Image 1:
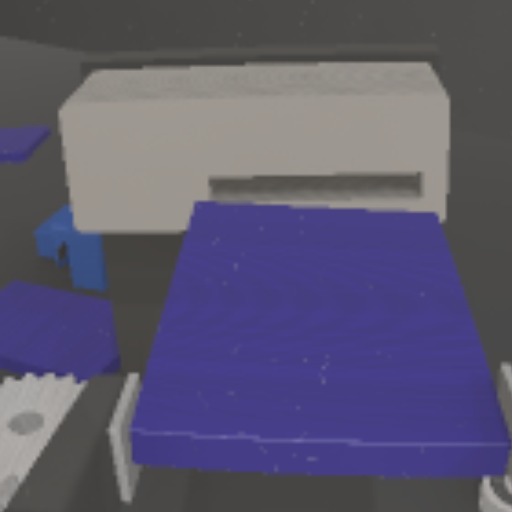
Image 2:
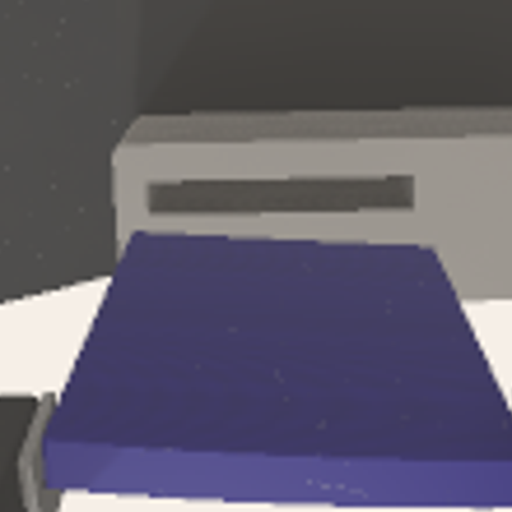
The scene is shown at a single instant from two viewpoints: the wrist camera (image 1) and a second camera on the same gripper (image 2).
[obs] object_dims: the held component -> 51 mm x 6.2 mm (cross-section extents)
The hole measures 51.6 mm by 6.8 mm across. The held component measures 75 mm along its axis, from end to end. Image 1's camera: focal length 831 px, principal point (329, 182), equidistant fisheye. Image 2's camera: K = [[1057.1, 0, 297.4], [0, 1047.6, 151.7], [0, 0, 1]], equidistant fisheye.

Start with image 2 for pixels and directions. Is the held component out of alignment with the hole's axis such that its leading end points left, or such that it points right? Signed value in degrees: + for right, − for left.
0.0
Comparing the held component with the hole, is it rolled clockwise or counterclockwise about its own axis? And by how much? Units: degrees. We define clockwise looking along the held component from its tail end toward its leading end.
4.5° clockwise
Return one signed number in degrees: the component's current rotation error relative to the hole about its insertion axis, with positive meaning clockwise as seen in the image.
4.5
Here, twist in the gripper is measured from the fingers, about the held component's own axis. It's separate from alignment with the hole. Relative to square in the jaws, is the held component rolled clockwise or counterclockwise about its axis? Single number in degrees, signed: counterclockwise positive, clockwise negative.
-4.5
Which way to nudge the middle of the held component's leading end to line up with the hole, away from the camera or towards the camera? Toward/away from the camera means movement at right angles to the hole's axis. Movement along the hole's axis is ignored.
towards
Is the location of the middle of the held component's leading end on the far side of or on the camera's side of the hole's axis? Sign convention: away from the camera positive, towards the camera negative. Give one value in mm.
3.7
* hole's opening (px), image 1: (315, 188)
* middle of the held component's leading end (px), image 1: (316, 219)
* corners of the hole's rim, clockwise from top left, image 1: (208, 177), (422, 172), (421, 198), (210, 203)
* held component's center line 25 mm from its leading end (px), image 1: (317, 277)
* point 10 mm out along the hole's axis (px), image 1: (316, 204)
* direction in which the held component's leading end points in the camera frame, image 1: [-0.02, -0.38, 0.92]
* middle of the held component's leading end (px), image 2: (282, 256)
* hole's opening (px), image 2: (280, 195)
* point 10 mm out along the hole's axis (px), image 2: (280, 209)
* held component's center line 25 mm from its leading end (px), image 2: (283, 308)
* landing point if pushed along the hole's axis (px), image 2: (281, 214)
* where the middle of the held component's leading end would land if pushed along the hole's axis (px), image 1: (314, 173)
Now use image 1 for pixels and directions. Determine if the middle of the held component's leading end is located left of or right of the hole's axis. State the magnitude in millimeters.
0.1 mm left
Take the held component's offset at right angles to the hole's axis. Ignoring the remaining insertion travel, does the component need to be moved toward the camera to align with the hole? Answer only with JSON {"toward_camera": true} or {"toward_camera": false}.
{"toward_camera": false}
